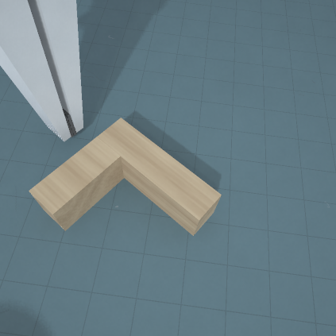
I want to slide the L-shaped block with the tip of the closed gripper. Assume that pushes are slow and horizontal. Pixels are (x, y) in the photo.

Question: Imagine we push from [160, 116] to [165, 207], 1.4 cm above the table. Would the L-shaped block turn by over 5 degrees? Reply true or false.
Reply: true
